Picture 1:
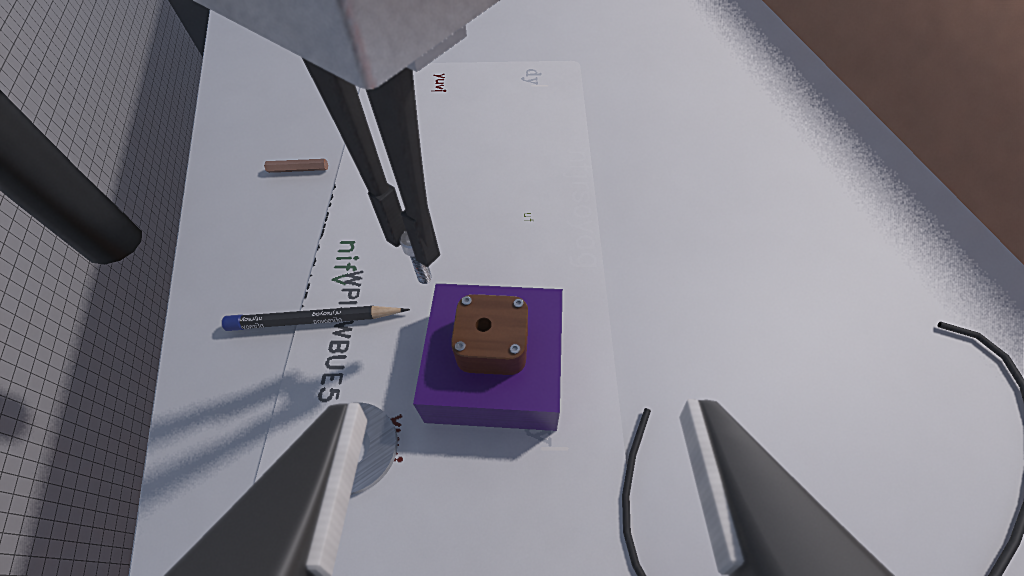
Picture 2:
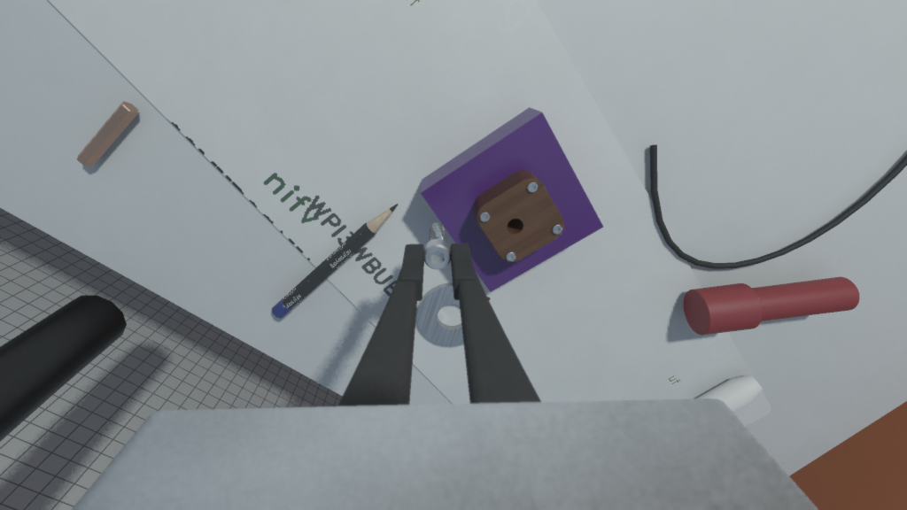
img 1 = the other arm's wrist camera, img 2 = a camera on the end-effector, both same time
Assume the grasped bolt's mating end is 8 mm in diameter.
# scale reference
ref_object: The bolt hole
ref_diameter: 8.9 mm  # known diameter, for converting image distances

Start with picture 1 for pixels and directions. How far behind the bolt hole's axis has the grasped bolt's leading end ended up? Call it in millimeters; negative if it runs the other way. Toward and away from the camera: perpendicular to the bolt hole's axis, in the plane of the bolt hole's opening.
35

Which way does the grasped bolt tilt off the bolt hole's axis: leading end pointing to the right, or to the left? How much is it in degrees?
0°
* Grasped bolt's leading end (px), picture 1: [425, 278]
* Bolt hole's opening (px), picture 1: [483, 324]
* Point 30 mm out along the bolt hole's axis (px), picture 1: [478, 295]
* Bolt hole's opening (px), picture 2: [515, 226]
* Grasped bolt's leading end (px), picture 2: [436, 229]
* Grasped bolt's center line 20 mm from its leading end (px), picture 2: [437, 243]
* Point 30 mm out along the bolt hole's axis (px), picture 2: [526, 247]
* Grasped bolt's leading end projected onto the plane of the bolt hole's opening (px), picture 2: [436, 225]
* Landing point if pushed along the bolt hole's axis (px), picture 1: [427, 284]
